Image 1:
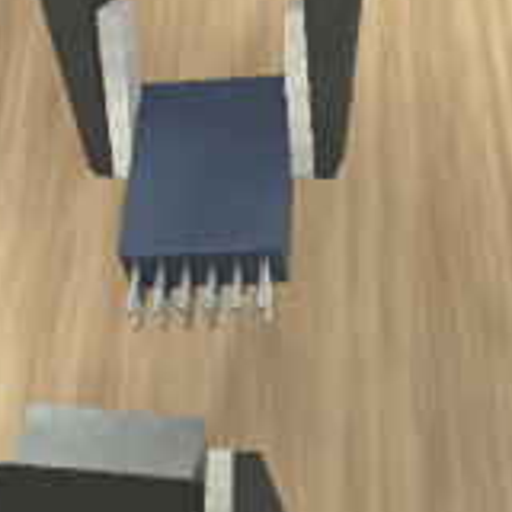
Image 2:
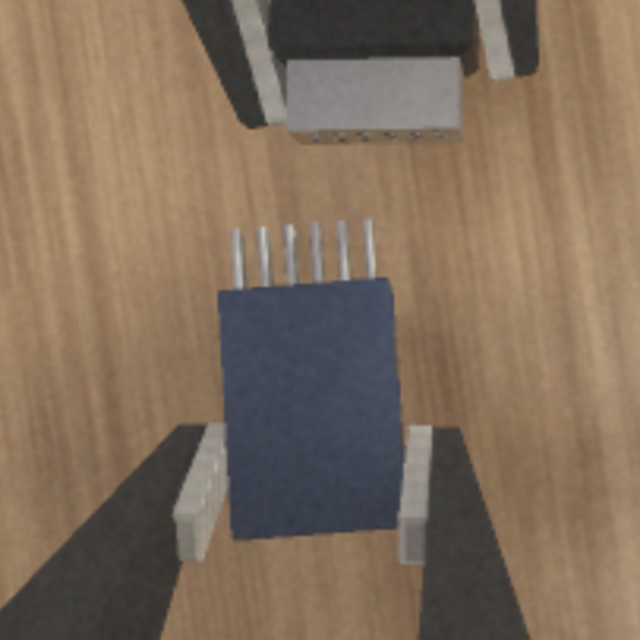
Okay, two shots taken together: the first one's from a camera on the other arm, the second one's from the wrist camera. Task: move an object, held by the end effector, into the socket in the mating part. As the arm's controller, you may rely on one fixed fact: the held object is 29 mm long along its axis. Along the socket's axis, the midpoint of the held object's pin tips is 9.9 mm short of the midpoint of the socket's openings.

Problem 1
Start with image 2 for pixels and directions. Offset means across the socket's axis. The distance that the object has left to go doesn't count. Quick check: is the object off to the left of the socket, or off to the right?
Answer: It's off to the left.

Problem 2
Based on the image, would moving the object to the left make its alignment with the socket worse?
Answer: Yes

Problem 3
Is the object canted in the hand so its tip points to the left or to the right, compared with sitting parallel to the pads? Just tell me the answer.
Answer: left

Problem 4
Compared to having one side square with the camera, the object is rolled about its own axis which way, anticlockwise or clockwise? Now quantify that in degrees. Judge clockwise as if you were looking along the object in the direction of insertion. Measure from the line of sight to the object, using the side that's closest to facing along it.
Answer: 6.2° anticlockwise

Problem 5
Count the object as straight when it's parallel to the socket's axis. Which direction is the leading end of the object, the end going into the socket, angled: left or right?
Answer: left

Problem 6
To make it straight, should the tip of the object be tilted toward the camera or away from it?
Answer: The tip should be tilted 4.1° toward the camera.

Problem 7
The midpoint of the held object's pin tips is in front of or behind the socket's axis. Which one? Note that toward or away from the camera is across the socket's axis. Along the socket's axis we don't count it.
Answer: in front

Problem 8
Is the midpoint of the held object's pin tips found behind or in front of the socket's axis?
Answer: in front
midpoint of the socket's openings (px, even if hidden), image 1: [122, 430]
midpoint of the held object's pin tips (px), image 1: [198, 319]
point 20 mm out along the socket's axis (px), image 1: [161, 272]
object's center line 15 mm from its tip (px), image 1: [210, 199]
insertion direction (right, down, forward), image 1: [-0.14, 0.80, -0.58]
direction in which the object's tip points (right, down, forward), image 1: [-0.05, 0.84, -0.54]
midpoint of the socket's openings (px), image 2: [376, 136]
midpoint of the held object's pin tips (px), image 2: [302, 227]
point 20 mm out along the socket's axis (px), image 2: [375, 334]
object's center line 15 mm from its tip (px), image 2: [313, 381]
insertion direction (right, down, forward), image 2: [0.00, -1.00, 0.04]
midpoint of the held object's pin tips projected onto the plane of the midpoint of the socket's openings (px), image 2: [303, 125]
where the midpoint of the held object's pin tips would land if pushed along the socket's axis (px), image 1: [179, 403]
